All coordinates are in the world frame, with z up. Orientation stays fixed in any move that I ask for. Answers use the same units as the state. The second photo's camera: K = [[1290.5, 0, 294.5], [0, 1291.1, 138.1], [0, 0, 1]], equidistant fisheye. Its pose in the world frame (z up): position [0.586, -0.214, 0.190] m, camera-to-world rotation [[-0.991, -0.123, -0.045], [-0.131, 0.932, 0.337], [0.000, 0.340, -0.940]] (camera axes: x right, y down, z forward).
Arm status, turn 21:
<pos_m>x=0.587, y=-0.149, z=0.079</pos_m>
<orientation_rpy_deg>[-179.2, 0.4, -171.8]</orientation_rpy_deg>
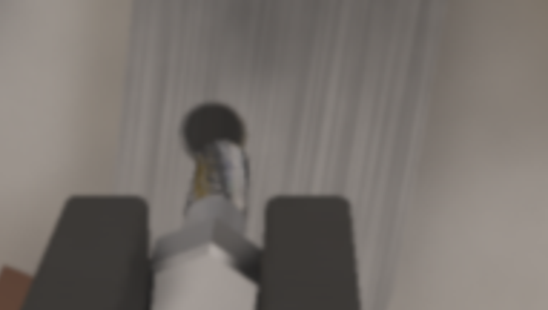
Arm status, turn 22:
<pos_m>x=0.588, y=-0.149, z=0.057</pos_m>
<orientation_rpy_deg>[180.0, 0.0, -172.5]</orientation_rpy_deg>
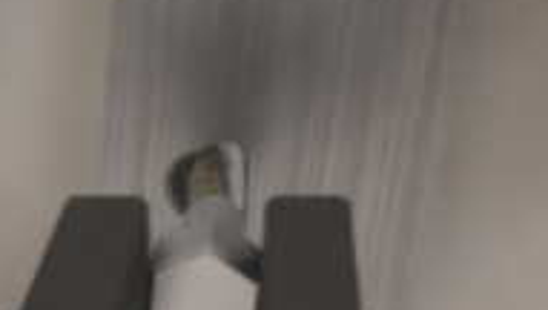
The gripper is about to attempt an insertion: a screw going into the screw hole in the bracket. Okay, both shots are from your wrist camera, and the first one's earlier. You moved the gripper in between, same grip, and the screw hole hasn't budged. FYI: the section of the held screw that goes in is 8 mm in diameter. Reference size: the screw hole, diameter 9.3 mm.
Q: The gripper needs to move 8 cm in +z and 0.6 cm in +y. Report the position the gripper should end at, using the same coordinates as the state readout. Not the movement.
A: x=0.588, y=-0.143, z=0.137

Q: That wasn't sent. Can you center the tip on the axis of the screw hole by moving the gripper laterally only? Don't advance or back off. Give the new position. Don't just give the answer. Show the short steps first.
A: Now at x=0.588, y=-0.149, z=0.057
Move by x=0.003, y=0.003, z=0.000
x: 0.588 + 0.003 = 0.591
y: -0.149 + 0.003 = -0.146
z: 0.057 + 0.000 = 0.057
Answer: x=0.591, y=-0.146, z=0.057

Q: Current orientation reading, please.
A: [180.0, 0.0, -172.5]
